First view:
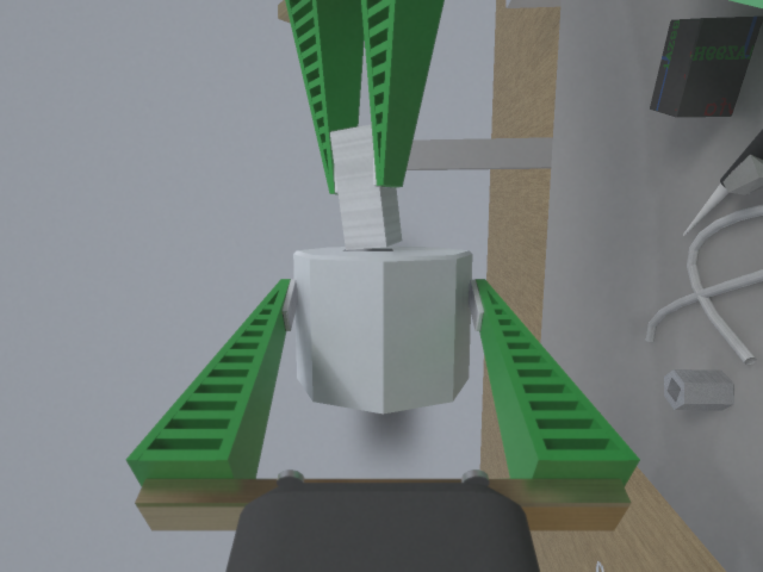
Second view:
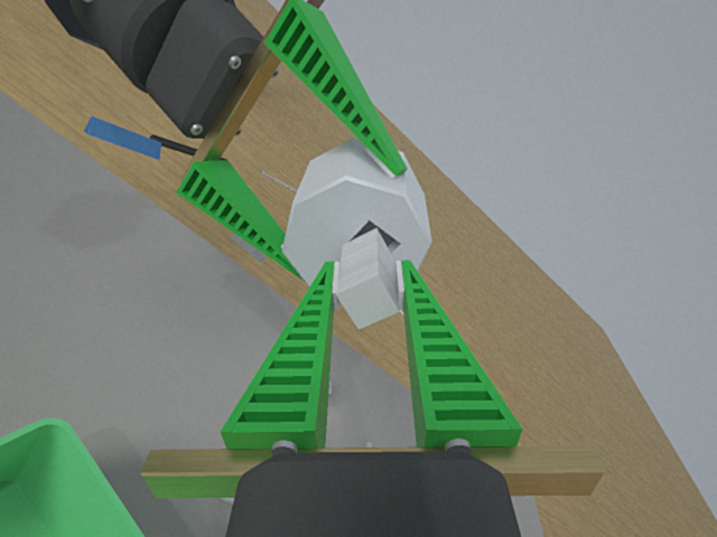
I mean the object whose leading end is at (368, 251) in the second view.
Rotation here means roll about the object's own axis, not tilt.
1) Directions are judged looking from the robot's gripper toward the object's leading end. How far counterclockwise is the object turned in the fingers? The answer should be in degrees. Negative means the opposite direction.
+27

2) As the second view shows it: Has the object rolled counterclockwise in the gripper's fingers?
yes

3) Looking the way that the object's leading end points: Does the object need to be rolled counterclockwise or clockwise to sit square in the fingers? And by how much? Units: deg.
clockwise, 27 degrees
